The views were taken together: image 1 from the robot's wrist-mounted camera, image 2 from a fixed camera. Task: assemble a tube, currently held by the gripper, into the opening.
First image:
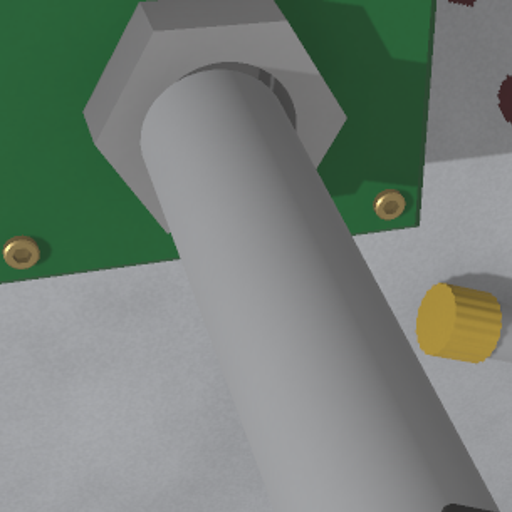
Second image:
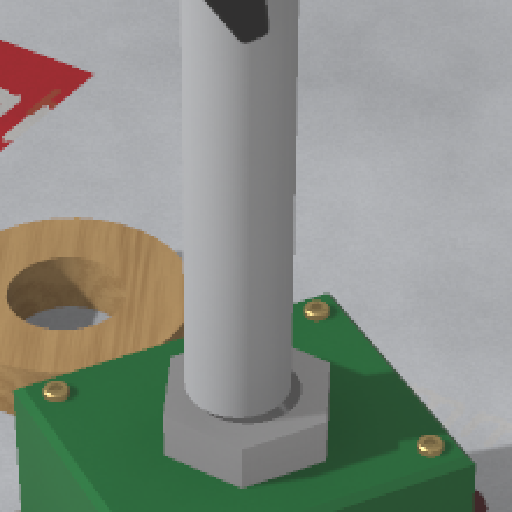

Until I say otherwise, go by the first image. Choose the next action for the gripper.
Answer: Move the tube 1 mm right and 1 mm away from the camera. Then slide it straight in.
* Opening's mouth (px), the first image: (224, 130)
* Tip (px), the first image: (215, 137)
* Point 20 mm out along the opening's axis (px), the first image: (269, 217)
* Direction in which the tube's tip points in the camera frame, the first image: [-0.35, -0.64, 0.68]
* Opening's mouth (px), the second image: (247, 389)
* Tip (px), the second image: (237, 382)
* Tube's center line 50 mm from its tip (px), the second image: (238, 131)
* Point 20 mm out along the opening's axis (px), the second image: (247, 290)
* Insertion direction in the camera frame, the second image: [0.00, 0.75, 0.66]
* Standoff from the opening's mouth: 2 mm
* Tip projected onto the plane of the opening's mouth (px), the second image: (237, 391)
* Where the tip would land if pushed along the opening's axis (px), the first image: (211, 129)
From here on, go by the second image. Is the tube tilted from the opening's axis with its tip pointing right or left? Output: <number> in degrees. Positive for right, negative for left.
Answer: -0.5
